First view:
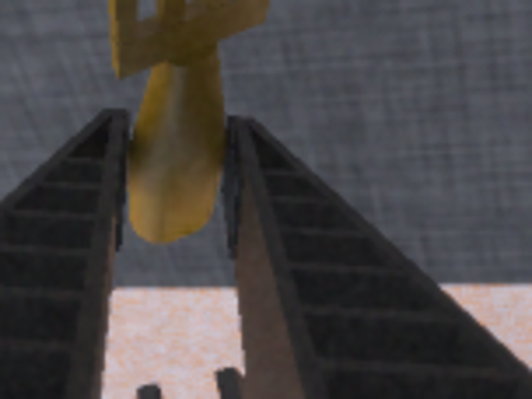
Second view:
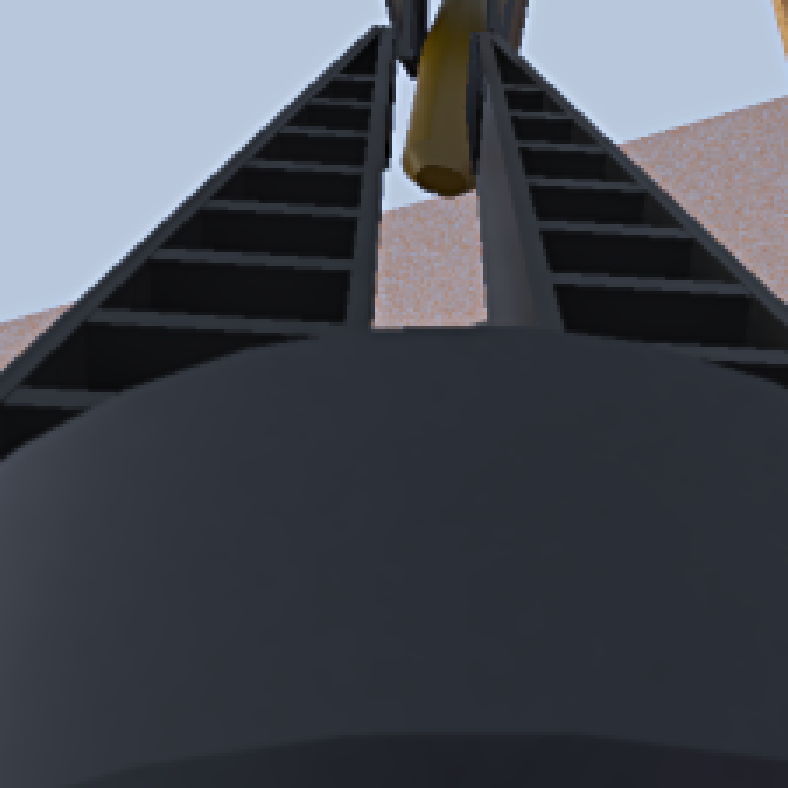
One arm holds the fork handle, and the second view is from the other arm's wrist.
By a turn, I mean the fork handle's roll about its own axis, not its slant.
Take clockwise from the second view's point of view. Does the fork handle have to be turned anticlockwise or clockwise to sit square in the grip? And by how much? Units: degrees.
26° anticlockwise

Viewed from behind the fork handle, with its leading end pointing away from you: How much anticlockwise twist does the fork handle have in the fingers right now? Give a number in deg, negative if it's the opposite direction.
26

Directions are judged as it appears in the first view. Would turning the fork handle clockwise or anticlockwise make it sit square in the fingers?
Clockwise

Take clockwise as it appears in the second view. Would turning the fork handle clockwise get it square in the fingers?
No

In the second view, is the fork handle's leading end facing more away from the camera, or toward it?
Toward
